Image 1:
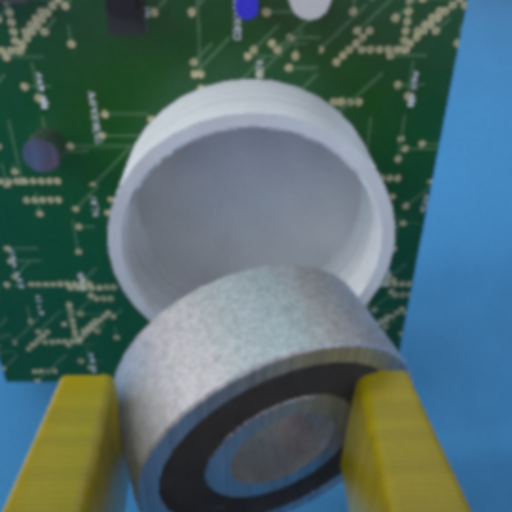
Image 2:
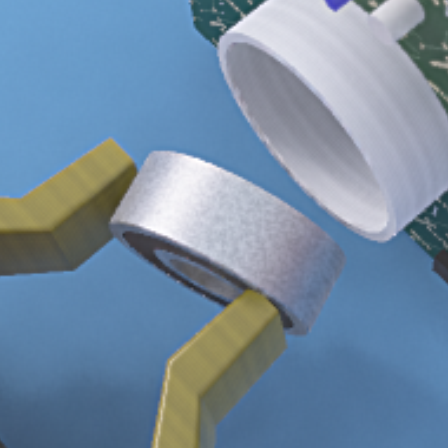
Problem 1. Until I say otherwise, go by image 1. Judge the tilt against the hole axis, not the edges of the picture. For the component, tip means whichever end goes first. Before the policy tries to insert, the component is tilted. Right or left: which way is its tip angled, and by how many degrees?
Left, 19 degrees

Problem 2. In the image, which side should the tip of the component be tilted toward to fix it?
Right

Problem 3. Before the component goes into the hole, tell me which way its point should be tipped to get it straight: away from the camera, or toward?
Away

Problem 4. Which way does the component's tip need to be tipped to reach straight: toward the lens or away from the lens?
Away from the lens, by 8°.

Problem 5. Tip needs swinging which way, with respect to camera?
Away from the camera.

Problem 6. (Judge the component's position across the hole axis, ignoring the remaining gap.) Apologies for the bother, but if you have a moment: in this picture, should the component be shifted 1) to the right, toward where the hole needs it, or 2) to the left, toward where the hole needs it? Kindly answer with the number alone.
1

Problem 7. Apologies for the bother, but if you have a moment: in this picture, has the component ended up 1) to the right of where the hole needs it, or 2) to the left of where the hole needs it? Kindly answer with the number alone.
2

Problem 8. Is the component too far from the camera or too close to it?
Too far from the camera, by 12.4 mm.

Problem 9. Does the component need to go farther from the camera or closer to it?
Closer to the camera, by 12.4 mm.
